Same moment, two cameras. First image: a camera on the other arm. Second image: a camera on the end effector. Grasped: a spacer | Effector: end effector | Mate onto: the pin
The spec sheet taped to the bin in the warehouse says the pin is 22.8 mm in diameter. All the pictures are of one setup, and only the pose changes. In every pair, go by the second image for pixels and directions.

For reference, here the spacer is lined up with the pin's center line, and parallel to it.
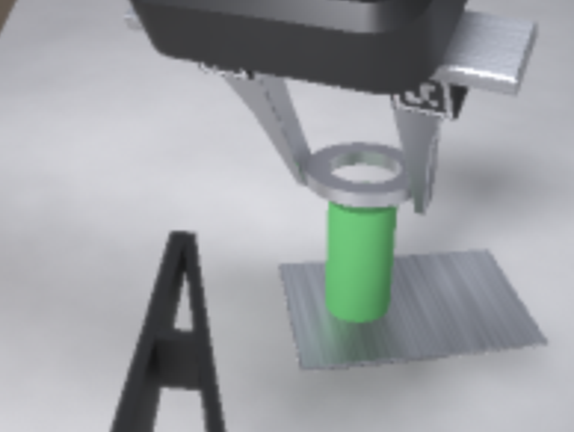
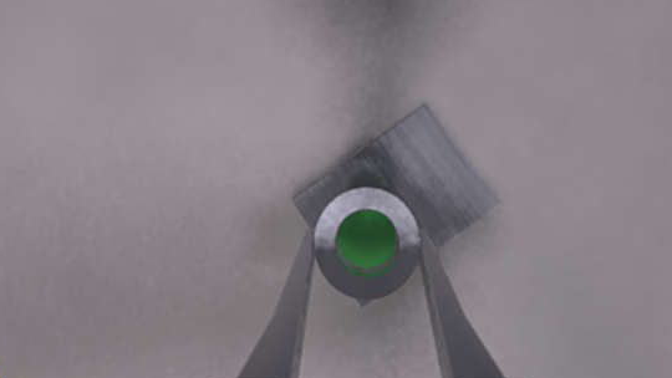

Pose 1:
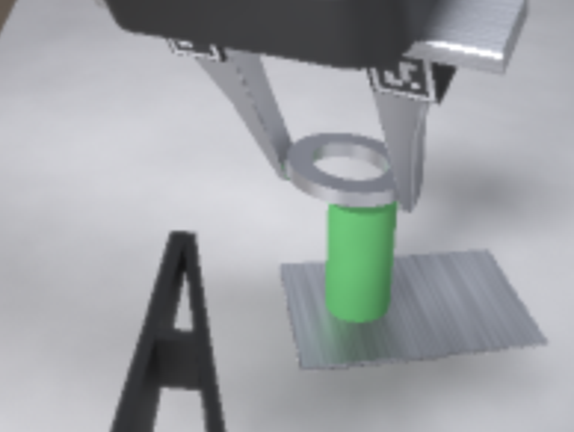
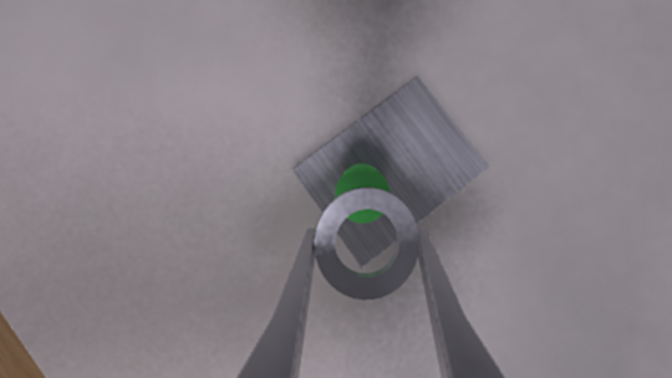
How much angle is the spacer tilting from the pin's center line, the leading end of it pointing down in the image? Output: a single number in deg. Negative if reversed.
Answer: 0
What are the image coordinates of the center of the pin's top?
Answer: (362, 194)
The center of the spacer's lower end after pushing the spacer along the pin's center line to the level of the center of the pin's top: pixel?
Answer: (365, 231)
